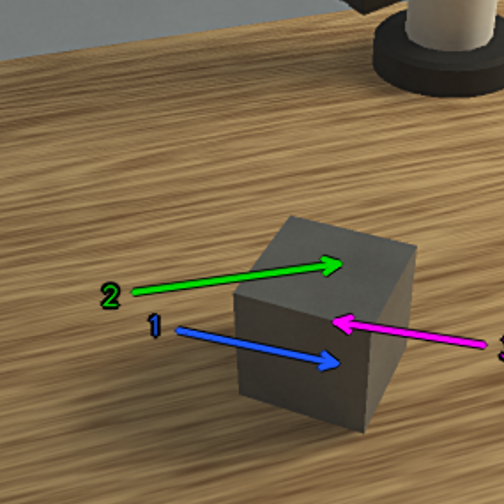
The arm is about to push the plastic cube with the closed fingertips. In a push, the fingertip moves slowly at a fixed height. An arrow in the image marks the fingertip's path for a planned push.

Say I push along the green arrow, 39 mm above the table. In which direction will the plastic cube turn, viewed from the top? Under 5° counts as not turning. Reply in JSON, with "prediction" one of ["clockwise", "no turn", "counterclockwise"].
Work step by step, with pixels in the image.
The push goes from [134, 292] to [338, 263].
In the image, it goes mostly right.
The center of mass is at [326, 321]. Projected to the push's height, it's at [327, 293].
The push's line passes above the center of mass.
Pushing right, above the center of mass, turns it clockwise.
Answer: {"prediction": "clockwise"}
